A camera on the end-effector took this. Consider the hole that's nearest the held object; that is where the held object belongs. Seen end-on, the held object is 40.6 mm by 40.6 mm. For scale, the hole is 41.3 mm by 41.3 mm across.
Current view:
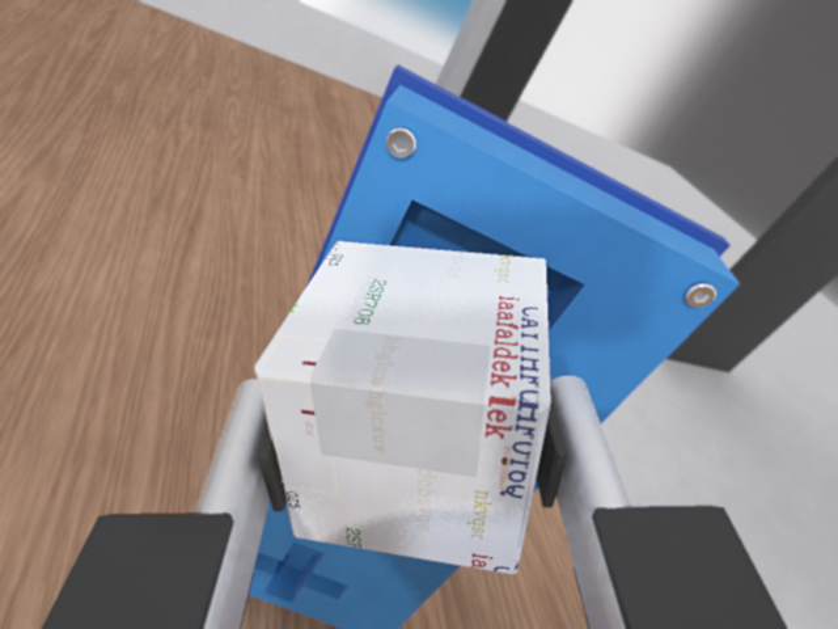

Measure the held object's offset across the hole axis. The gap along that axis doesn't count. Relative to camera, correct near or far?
Far
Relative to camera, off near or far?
Near
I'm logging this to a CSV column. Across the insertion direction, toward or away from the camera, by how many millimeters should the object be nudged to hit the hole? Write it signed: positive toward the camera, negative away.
-1
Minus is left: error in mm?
-4 mm
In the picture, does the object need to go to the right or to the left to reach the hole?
It needs to go to the right.
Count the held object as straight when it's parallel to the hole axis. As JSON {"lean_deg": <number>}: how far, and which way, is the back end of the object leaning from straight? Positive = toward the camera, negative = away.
{"lean_deg": -2}
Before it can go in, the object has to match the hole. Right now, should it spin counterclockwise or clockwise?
clockwise
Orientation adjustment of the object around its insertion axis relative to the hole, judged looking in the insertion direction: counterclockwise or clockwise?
clockwise
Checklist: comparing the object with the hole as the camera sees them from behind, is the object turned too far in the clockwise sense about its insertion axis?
No
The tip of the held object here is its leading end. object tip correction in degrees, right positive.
-3
